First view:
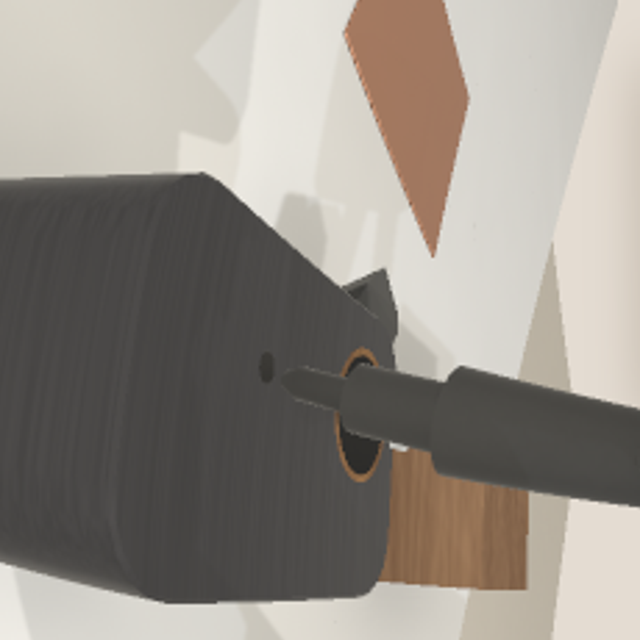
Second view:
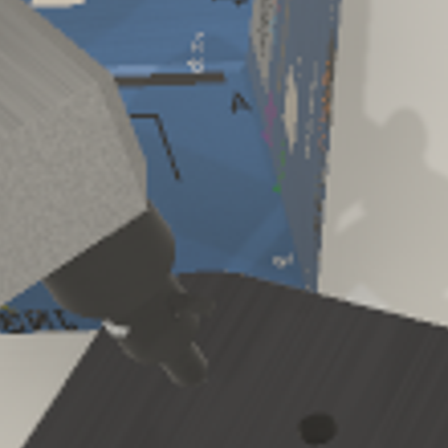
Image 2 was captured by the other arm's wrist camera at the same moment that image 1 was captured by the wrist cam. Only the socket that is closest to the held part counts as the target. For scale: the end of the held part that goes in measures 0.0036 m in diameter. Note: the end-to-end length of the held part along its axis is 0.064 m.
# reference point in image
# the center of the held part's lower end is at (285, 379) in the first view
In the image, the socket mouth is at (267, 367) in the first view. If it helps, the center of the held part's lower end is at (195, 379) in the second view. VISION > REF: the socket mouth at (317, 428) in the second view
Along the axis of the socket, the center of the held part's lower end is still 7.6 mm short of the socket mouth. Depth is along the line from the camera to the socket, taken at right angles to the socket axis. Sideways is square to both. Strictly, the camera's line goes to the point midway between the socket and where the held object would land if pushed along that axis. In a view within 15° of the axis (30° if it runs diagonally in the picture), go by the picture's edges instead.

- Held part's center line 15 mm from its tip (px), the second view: (131, 289)
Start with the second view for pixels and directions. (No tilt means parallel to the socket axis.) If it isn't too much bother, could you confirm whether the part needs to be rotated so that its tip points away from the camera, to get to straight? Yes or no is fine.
No
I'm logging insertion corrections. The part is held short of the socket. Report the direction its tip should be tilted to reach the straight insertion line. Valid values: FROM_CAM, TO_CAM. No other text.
TO_CAM
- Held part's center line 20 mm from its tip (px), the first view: (461, 422)
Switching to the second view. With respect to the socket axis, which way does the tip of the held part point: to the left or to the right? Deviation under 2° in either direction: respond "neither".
Right
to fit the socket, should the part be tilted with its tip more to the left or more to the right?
left
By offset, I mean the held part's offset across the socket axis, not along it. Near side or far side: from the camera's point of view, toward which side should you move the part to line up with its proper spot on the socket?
Near side
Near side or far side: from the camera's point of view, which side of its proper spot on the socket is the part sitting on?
Far side
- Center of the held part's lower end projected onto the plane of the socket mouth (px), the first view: (224, 375)
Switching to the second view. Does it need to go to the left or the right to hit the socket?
right
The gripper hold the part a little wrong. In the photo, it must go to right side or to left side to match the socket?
Right side
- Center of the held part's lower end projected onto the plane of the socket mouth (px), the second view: (215, 429)
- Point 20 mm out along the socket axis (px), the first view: (426, 374)
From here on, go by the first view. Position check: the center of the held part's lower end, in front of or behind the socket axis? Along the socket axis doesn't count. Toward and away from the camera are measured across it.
In front
